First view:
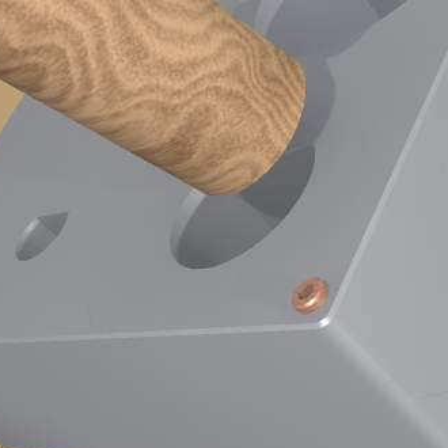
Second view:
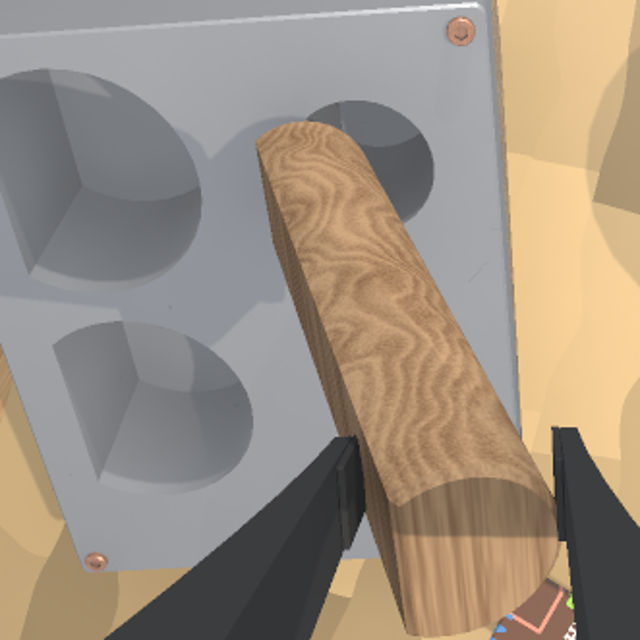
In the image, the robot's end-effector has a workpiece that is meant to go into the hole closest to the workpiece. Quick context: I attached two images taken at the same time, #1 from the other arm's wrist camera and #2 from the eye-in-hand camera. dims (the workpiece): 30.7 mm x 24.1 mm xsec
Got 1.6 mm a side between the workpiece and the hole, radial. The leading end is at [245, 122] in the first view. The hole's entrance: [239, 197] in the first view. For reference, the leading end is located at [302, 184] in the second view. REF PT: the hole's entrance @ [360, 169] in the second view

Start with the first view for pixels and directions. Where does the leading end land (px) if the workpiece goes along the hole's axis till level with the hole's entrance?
[267, 146]

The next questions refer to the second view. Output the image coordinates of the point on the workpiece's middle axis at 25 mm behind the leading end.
[323, 233]

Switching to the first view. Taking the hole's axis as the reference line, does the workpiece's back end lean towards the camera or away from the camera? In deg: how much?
11.9 deg towards

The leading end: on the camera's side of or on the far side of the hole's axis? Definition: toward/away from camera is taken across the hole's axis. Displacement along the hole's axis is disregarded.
Far side

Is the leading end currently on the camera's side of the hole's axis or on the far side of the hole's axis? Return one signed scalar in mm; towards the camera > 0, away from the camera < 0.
-7

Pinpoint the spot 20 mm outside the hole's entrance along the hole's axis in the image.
[172, 124]

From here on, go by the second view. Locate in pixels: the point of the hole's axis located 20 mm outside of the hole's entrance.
[351, 212]

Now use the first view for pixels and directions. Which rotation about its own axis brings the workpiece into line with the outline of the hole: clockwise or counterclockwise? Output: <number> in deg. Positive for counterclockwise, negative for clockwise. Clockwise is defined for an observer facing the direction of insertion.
0.9

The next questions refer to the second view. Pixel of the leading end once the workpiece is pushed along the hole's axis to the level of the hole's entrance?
[306, 170]

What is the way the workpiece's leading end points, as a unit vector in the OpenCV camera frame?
[-0.30, -0.51, 0.81]

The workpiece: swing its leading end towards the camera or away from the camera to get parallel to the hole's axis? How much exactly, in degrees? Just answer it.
7.5 deg towards

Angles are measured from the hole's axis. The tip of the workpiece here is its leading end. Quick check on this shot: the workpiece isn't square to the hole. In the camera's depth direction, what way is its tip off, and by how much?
Away from the camera, 7.5°
